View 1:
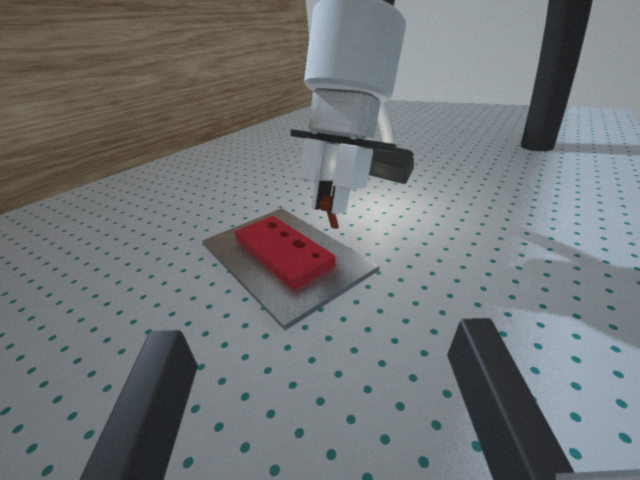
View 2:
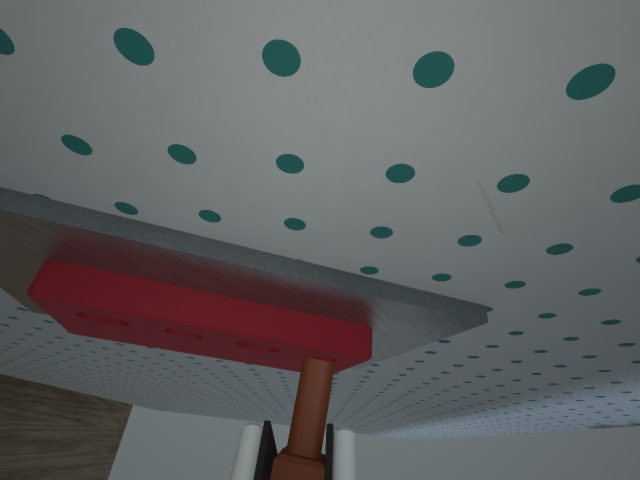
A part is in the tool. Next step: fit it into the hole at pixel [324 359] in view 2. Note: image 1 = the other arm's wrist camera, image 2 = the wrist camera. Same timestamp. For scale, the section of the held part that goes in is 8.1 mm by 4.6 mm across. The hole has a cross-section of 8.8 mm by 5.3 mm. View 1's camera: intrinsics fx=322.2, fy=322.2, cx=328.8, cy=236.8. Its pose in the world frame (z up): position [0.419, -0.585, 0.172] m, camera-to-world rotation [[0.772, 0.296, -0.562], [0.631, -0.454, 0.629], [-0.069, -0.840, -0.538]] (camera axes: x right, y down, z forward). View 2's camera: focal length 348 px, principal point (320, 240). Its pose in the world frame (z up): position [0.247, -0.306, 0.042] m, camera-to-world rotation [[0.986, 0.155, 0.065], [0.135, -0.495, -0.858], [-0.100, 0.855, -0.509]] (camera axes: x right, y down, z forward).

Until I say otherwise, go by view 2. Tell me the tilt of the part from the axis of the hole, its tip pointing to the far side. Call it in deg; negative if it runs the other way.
-10
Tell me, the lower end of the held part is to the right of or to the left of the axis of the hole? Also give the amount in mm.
1.6 mm left
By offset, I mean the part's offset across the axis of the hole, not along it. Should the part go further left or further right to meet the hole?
right
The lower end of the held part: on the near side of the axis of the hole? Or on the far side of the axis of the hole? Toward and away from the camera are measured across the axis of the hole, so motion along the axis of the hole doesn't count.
Near side
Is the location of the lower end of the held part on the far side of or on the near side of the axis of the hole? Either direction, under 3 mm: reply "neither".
Near side
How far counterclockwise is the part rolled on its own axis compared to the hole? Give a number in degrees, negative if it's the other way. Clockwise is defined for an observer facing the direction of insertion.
21
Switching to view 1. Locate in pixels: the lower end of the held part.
(334, 227)
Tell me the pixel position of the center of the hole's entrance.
(315, 255)
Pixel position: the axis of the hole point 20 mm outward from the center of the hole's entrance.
(312, 234)
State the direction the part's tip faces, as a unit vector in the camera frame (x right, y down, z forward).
[0.22, 0.76, 0.61]
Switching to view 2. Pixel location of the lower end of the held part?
(319, 360)
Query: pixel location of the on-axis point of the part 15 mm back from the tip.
(307, 426)
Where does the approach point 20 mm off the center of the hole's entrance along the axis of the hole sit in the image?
(319, 423)
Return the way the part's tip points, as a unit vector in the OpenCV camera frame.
[0.18, -0.92, 0.35]
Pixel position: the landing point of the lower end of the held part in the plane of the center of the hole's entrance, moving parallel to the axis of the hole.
(322, 329)
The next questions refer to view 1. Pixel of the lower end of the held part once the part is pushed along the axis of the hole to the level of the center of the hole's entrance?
(335, 234)
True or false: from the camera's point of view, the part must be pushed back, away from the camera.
False
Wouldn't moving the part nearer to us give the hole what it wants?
Yes
